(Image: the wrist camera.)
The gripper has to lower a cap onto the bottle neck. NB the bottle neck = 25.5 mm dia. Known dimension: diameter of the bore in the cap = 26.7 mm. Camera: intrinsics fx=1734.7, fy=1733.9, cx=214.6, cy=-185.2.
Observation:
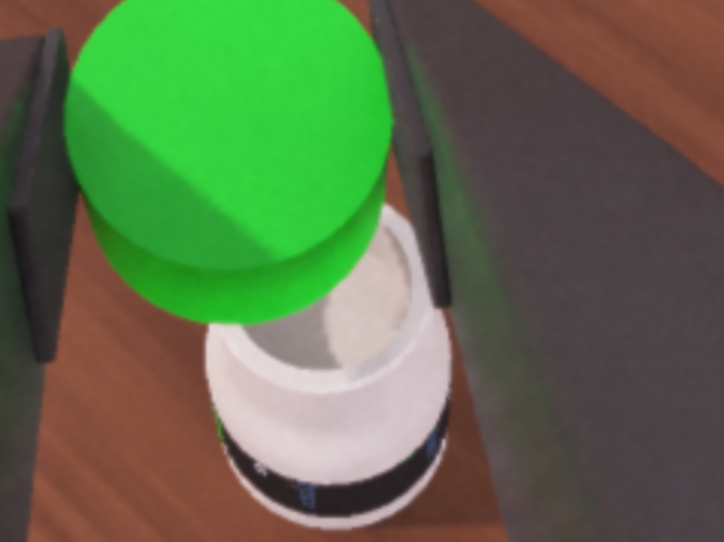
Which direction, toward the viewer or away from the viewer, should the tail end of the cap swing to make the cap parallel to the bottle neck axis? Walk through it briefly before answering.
Lower end at [234, 176]
10 mm back along its center line: [230, 137]
If it were straight, that would be at [226, 125]
The difference has a component of 12.2 px toward the viewer
At about 8.91 px/mm, that's 12.2 / 8.91 = 1.4 mm
Its tail end leans asin(1.4 / 10) = 8° that way, so its lower end points away from the viewer
Final answer: away

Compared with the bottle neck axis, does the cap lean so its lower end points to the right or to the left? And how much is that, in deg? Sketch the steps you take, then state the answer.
Lower end at [234, 176]
10 mm back along its center line: [230, 137]
If it were straight, that would be at [226, 125]
The difference has a component of 2.9 px to the right
At about 10.21 px/mm, that's 2.9 / 10.21 = 0.3 mm
Its tail end leans asin(0.3 / 10) = 2° that way, so its lower end points to the left
Final answer: left, 2°

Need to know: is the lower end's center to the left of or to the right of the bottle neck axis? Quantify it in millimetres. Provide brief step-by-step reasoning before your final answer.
Lower end at [234, 176], bottle neck at [320, 282]
Gap along the axis ≈ 26.5 mm
Pushed straight on, it lands at [253, 291]
Its miss has a component of 67.7 px to the left
Scale that way ≈ 8.77 px/mm
Offset = 67.7 / 8.77 = 7.7 mm
Final answer: left, 7.7 mm
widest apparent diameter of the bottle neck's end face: 214 px
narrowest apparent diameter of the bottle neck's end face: 199 px
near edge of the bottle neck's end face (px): [335, 385]
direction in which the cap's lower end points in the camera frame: [0.05, 0.55, 0.84]
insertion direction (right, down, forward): [0.09, 0.65, 0.75]
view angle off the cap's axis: 22°
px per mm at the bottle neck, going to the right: 8.8
